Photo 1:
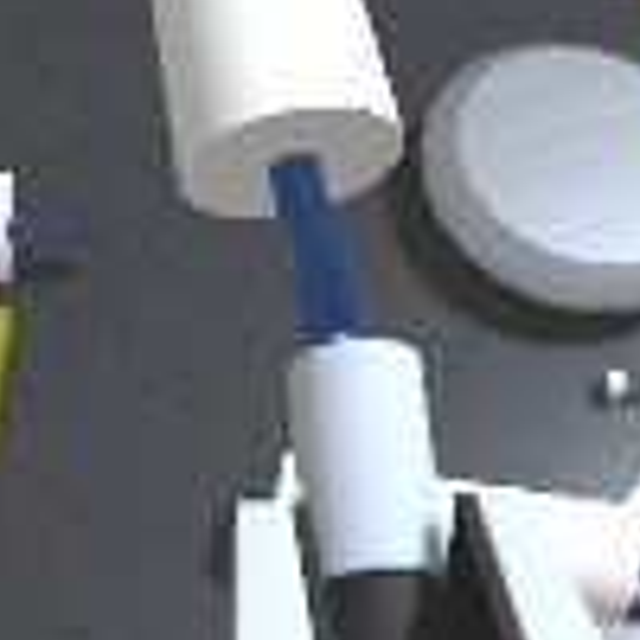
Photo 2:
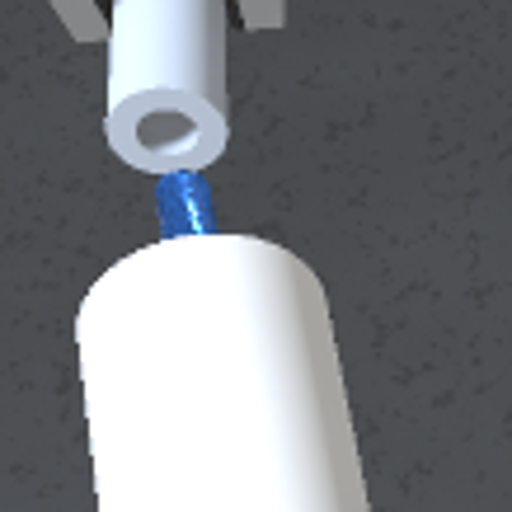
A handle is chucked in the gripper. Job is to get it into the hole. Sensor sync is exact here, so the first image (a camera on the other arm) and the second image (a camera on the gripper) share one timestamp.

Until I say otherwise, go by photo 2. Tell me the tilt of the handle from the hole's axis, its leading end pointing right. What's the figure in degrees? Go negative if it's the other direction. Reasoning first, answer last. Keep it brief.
Leading end at (182,189)
30 mm back along its center line: (216,392)
If it were straight, that would be at (179,413)
The difference has a component of 35.5 px right
At about 10.59 px/mm, that's 35.5 / 10.59 = 3.4 mm
Its rear end leans asin(3.4 / 30) = 7° that way, so its leading end points left
Answer: -7

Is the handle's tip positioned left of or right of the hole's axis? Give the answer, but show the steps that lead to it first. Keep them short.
Leading end at (182,189), hole at (167,132)
Gap along the axis ≈ 4.4 mm
Pushed straight in, it lands at (182,161)
Its miss has a component of 15.9 px right
Scale that way ≈ 9.28 px/mm
Offset = 15.9 / 9.28 = 1.7 mm
Answer: right

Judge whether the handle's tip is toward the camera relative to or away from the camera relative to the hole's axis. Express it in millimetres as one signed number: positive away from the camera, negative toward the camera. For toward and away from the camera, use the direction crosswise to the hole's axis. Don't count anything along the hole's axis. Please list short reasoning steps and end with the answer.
Photo 2: leading end at (182,189), hole at (167,132)
Photo 1: leading end at (334,347), hole at (353,367)
Let g be the gap along the axis, d the offset away from photo 2's camera, and s the offset to the right in photo 2
s ≈ 1.7 mm
In photo 2 it looks 6.0 mm out along the axis: 0.69 g + 0.72 d - 0.01 s = 6.0
In photo 1 it looks 2.3 mm out along the axis: 0.91 g - 0.41 d = 2.3
Solving: g = 4.4 mm, d = 4.1 mm
Answer: 4.1

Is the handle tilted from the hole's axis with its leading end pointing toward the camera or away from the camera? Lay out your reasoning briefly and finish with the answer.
Leading end at (182,189)
30 mm back along its center line: (216,392)
If it were straight, that would be at (179,413)
The difference has a component of 18.5 px toward the camera
At about 6.07 px/mm, that's 18.5 / 6.07 = 3.0 mm
Its rear end leans asin(3.0 / 30) = 6° that way, so its leading end points away from the camera
Answer: away
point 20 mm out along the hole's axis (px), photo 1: (334,192)
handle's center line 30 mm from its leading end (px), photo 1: (276,95)
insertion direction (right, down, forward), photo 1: [0.05, 0.80, -0.60]
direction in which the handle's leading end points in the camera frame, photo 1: [0.17, 0.83, -0.52]
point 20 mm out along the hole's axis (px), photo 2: (164,272)
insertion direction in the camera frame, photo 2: [-0.11, -0.80, 0.59]
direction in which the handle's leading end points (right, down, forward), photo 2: [-0.23, -0.73, 0.64]
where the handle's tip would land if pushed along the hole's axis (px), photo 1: (338,386)
